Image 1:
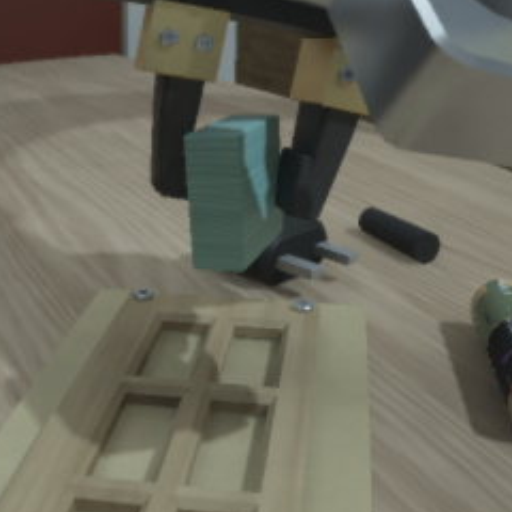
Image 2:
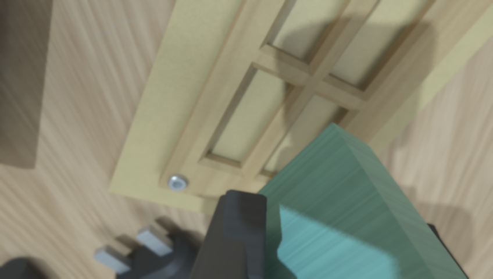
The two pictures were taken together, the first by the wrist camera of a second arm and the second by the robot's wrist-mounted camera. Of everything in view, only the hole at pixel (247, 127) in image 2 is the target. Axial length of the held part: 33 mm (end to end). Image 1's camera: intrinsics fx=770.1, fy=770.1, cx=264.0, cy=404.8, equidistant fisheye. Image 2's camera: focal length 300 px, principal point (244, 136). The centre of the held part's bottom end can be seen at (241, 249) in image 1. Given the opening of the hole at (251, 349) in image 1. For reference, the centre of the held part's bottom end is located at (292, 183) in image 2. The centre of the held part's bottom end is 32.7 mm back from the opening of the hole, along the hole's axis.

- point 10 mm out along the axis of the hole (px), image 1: (252, 317)
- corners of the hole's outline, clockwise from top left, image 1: (234, 319), (283, 323), (272, 383), (215, 378)
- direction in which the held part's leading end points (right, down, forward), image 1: [0.04, 0.88, 0.48]
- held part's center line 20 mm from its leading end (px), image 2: (325, 266)
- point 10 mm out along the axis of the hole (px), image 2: (252, 145)
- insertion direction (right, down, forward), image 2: [-0.13, -0.59, 0.80]
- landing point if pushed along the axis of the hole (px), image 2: (267, 111)
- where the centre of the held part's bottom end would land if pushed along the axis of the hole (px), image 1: (238, 361)
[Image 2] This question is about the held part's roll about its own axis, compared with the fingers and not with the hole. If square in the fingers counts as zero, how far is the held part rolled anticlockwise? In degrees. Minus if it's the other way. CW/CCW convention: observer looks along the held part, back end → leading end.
-29
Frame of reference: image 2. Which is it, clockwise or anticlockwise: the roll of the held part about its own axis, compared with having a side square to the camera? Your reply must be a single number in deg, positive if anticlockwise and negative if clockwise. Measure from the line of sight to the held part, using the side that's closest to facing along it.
32
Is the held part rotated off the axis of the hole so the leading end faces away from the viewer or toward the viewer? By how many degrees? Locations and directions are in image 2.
toward, 5 degrees
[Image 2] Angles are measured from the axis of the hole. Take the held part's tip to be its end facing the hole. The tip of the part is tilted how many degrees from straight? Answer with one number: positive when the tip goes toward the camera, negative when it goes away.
+5°
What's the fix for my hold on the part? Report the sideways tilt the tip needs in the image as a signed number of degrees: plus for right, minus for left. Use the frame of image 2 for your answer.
2°
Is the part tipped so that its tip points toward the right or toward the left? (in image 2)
Its tip points toward the left.
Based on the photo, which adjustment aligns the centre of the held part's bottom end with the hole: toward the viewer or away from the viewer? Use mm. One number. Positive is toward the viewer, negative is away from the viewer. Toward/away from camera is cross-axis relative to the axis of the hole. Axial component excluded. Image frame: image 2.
-4.0
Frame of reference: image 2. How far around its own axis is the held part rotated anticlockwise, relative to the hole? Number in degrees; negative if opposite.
-10
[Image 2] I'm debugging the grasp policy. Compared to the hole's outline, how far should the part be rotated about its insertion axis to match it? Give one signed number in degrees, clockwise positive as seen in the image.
-10°
